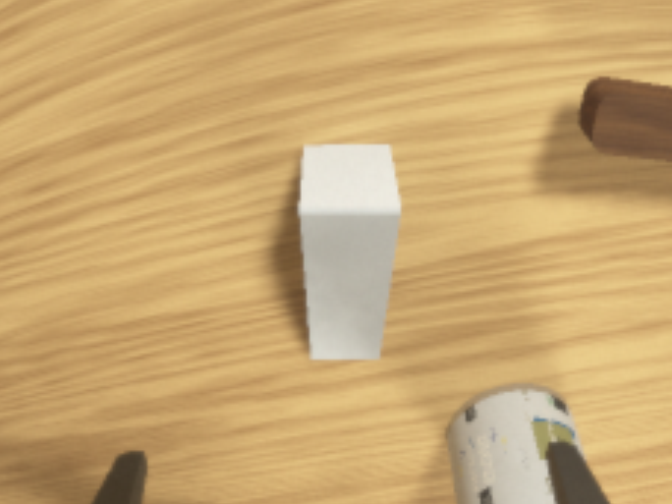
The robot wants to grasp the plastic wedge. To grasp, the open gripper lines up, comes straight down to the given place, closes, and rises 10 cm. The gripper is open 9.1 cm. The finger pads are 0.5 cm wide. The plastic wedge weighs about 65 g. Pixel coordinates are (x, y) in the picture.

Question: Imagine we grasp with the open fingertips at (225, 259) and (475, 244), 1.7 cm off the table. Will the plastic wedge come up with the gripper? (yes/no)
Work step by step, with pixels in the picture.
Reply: Way in: clear.
The fingers overlap it by 1.6 cm from their tips.
Width at the pads: 2.9 cm
Once gripped, the pads press on it head-on.
Weight: about 65 g
Center of mass: (347, 251), 0.2 cm horizontally from the middle of where it's gripped
The pads can hold that.
Answer: yes
